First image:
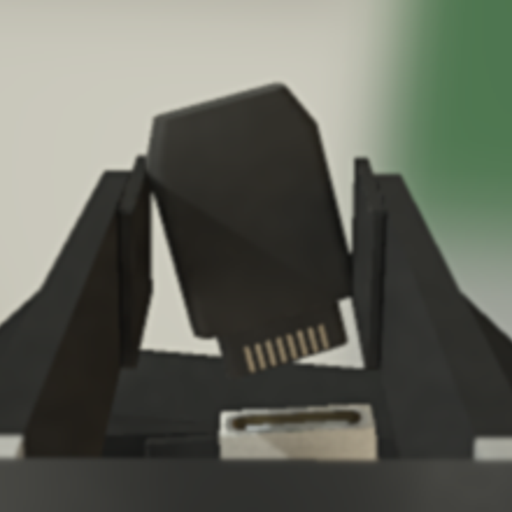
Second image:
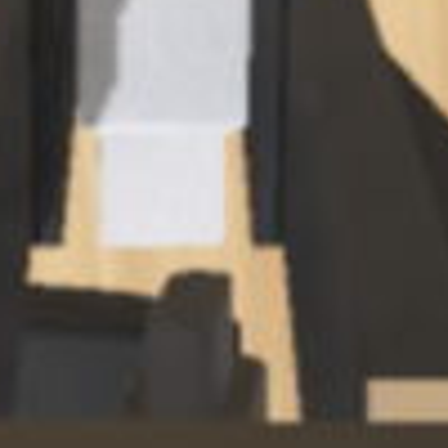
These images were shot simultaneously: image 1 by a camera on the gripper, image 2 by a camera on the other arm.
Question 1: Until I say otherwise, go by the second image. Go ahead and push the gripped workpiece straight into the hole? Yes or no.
No. Tilt the gripped workpiece's tail end 11° further from the camera, pivoting on its tip. Twist it 9° clockwise, as seen from its tail end. Move the gripped workpiece 2.6 mm to the left and 0.7 mm further from the camera. Then push it straight in.

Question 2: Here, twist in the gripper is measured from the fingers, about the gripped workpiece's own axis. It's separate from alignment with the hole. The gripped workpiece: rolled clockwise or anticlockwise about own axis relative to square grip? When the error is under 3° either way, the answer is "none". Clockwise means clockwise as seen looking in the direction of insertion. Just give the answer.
anticlockwise
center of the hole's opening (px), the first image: (296, 420)
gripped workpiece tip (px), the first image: (287, 357)
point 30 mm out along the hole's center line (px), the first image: (286, 211)
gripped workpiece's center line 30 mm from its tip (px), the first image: (233, 154)
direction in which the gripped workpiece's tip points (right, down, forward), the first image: [0.25, 0.95, 0.19]
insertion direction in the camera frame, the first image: [0.05, 0.98, 0.21]
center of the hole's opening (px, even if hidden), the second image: (155, 186)
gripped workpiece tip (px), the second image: (190, 296)
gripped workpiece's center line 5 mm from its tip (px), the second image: (191, 362)
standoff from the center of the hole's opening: 8.3 mm
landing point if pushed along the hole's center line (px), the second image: (191, 190)
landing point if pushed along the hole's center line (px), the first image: (290, 413)

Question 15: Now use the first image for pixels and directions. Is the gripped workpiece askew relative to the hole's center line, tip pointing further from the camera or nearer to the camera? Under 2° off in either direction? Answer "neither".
neither
